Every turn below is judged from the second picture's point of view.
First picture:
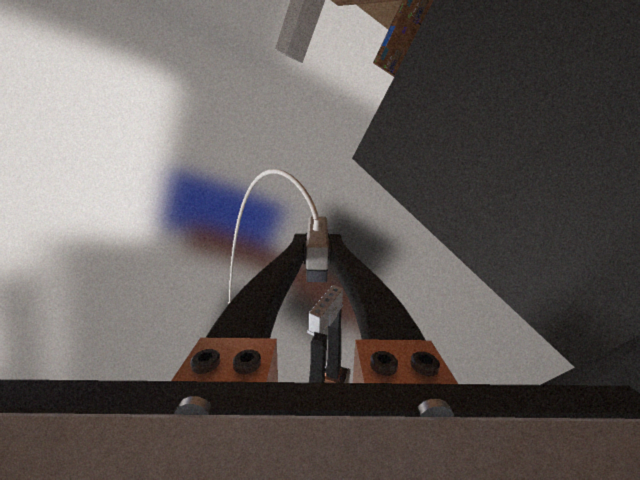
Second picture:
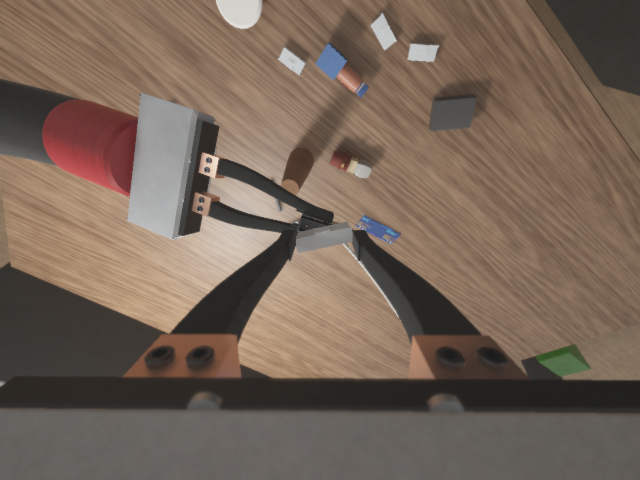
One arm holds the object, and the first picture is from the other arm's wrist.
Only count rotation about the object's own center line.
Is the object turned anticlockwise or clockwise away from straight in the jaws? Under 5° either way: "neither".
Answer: Anticlockwise
